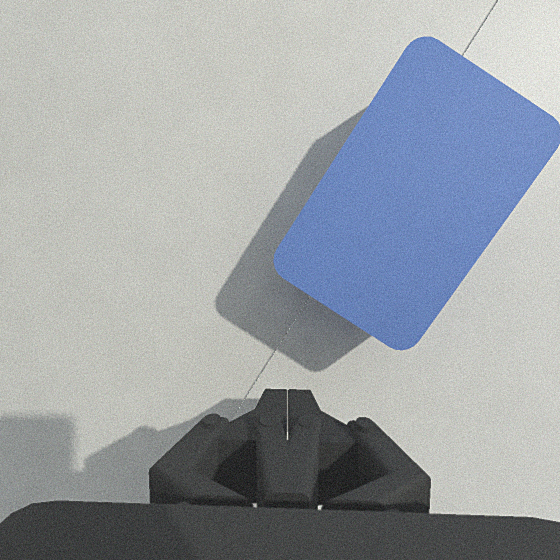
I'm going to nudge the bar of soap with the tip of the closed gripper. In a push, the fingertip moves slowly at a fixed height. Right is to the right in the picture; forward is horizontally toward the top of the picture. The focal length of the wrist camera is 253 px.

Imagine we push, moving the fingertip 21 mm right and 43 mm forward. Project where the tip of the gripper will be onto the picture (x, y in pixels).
[348, 291]

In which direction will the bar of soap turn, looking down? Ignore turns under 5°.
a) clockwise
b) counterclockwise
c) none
c
